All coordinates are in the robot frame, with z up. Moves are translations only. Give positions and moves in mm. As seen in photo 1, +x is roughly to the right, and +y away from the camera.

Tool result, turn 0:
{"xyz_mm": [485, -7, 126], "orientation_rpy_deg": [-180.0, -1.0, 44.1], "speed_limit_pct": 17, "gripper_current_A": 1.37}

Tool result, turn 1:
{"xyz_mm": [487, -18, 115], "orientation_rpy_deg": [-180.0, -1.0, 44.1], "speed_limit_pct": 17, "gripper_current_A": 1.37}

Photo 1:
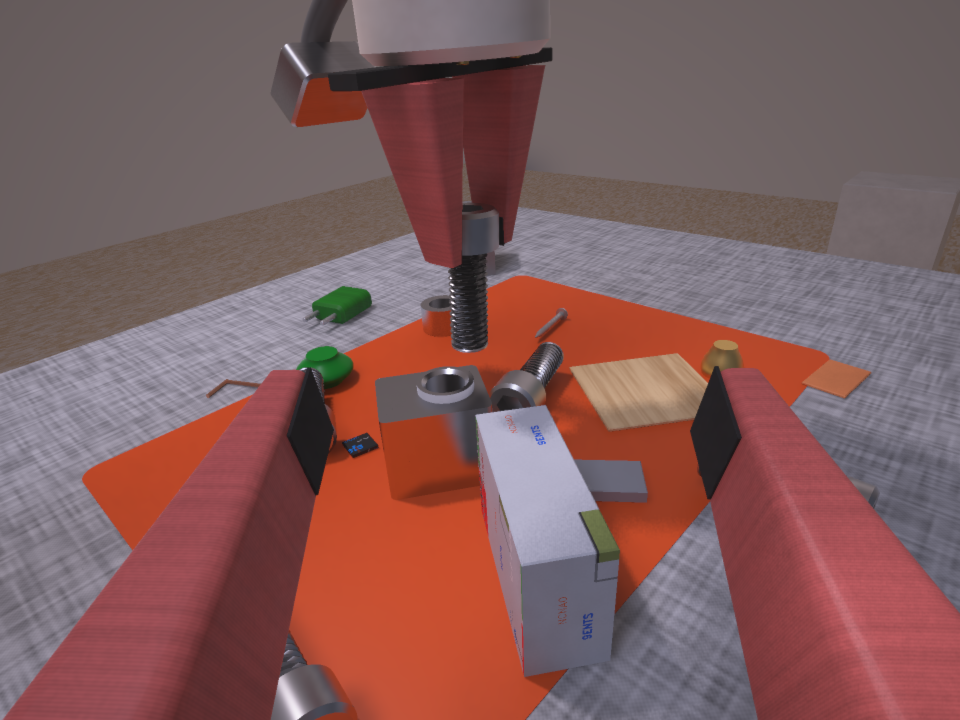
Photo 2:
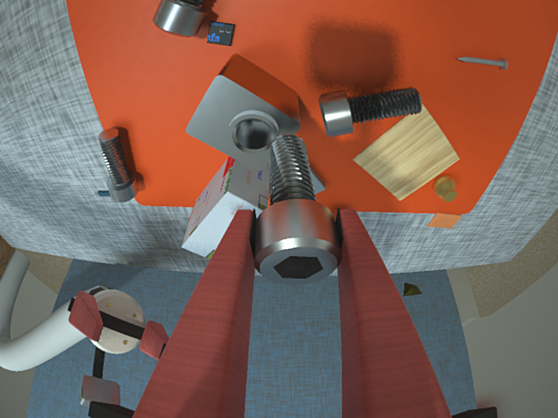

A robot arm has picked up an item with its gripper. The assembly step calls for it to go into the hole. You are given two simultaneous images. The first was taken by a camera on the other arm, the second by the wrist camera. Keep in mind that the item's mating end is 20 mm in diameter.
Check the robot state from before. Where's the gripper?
[487, -18, 115]

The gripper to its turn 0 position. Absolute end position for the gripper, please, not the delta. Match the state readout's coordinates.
[485, -7, 126]

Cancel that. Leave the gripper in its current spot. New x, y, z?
[487, -18, 115]

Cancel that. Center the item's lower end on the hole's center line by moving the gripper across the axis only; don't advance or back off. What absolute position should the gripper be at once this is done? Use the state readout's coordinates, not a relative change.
[472, -31, 115]
